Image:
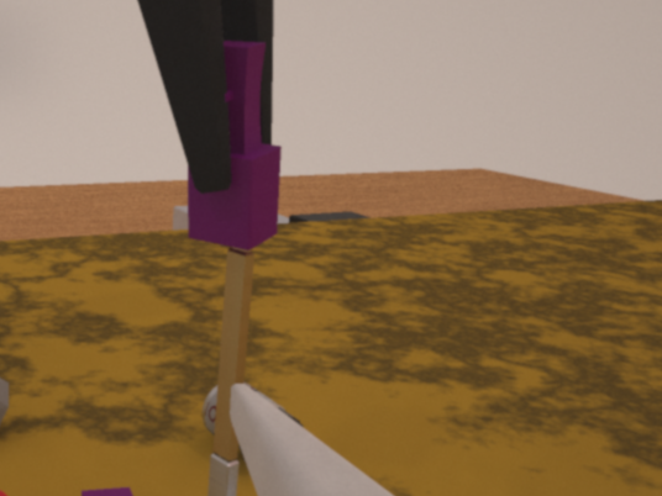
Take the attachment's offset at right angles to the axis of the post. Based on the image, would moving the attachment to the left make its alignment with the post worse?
Yes
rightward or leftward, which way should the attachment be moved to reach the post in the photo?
rightward
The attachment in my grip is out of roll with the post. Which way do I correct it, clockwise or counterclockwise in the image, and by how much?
Clockwise, by 18.2°.
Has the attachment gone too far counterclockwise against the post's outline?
Yes
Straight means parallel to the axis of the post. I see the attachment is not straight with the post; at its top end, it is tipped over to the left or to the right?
It is tipped to the left.
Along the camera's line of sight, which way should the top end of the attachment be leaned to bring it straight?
Away from the camera
